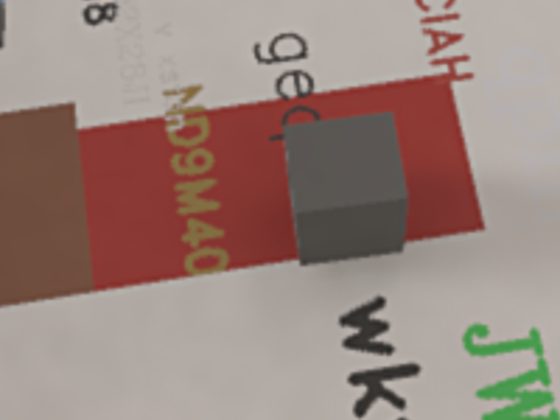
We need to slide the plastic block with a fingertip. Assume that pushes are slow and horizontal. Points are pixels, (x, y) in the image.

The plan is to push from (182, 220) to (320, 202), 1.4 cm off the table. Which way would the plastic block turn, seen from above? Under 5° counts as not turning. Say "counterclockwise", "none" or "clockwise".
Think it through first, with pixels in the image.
In the image, it goes mostly right.
The center of mass is at (345, 191). Projected to the push's height, it's at (345, 198).
The push's line passes through the center of mass.
Pushing right, through the center of mass, slides it with almost no turn.
Answer: none
